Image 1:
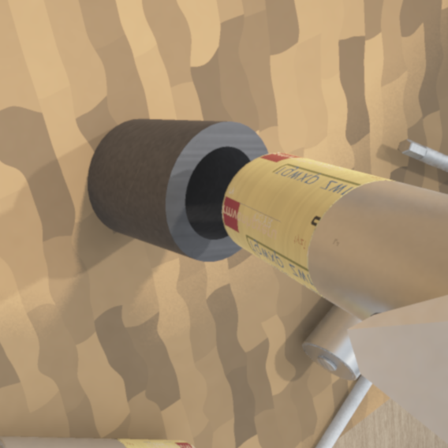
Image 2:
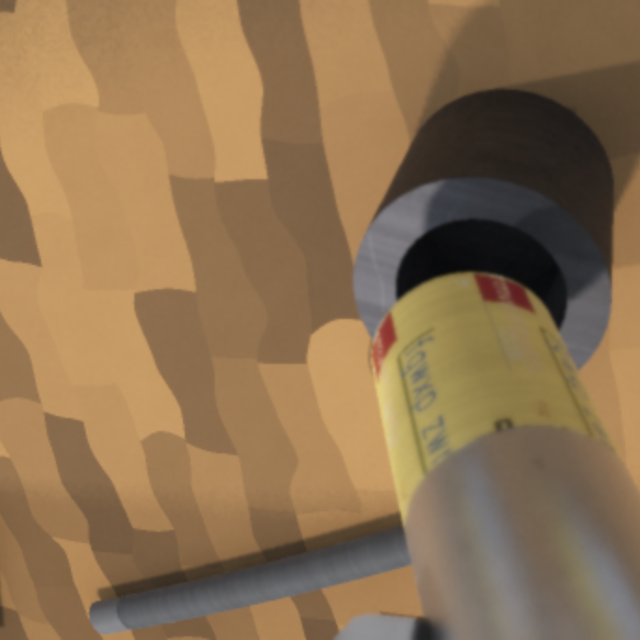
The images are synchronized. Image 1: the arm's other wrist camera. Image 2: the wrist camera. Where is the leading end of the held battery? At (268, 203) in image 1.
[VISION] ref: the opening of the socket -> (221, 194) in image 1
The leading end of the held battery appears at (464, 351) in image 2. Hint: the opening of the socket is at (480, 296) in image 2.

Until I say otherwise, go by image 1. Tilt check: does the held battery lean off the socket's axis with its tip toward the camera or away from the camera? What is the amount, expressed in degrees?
Away, 16°

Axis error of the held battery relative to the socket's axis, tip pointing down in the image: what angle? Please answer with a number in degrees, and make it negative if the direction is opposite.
-7

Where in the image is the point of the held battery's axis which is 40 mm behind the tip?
(423, 268)

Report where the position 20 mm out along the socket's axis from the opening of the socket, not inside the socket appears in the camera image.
(295, 208)

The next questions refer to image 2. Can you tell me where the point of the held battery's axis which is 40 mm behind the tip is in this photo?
(551, 597)

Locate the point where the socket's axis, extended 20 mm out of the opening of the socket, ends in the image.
(458, 385)

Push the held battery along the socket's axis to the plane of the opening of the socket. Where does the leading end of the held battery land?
(479, 295)

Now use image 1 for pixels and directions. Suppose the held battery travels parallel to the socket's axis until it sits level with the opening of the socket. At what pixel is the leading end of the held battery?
(222, 194)

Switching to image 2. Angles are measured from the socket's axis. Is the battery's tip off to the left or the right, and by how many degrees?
The left, 17°

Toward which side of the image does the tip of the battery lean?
Left
